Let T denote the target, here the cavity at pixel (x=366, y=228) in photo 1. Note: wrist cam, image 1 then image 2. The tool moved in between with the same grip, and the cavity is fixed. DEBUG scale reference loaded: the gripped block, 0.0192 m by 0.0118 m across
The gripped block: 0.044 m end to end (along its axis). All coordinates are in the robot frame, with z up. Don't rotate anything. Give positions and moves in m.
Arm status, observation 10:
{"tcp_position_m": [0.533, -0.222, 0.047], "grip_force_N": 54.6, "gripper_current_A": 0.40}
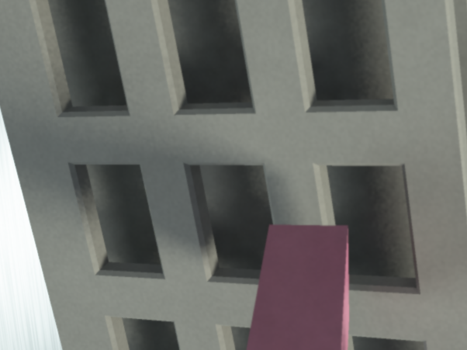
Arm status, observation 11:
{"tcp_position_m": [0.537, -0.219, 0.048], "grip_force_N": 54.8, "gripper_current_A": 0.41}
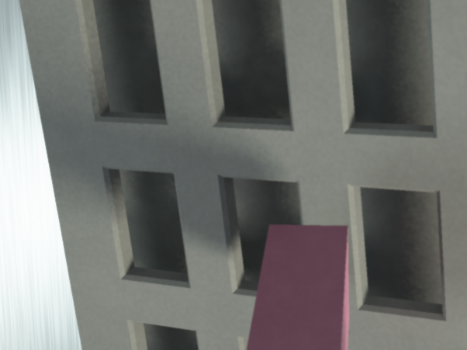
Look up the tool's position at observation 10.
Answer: [0.533, -0.222, 0.047]

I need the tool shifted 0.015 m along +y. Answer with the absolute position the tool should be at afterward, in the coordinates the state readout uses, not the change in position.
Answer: [0.537, -0.204, 0.048]
